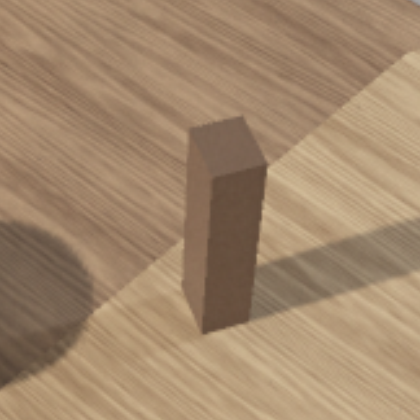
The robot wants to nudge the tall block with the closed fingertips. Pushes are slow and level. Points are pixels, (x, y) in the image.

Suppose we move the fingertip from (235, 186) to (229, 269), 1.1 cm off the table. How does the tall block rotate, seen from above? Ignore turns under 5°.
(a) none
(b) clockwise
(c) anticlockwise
b
